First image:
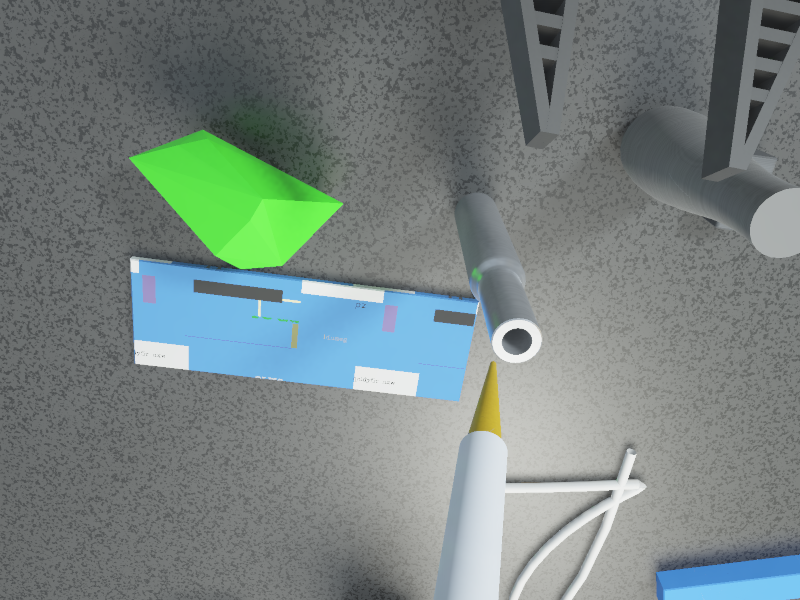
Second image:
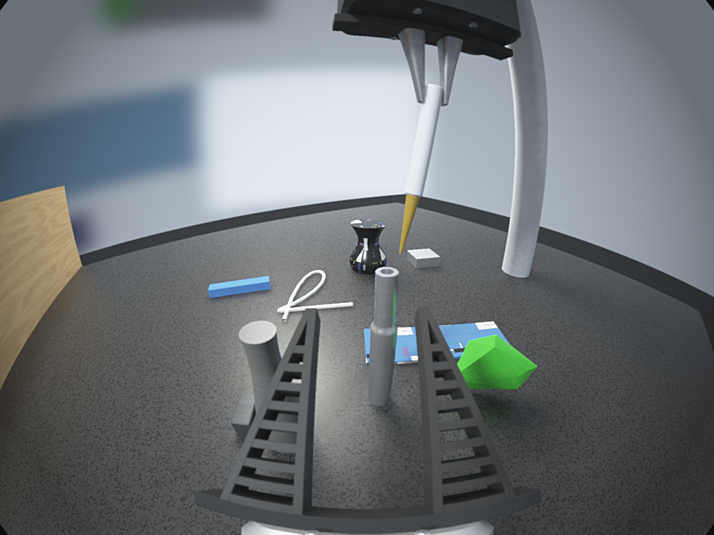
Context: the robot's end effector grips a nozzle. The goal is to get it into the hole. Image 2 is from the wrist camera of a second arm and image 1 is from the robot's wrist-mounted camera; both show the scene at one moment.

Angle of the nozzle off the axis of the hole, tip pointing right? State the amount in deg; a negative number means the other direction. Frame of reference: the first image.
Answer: 10
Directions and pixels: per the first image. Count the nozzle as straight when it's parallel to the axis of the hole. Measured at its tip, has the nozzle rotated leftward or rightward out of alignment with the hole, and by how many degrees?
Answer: Rightward, 10°
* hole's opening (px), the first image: (516, 341)
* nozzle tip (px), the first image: (493, 363)
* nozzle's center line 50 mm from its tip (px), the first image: (479, 482)
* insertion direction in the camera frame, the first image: [0.01, -0.42, 0.91]
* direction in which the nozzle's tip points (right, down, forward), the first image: [0.18, -0.42, 0.89]
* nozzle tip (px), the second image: (400, 253)
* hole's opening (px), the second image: (387, 271)
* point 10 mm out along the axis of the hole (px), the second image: (387, 257)
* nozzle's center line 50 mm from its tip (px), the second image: (417, 176)
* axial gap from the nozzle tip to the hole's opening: 11.8 mm
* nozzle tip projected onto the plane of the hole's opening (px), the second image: (399, 270)
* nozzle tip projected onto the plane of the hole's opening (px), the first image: (488, 343)
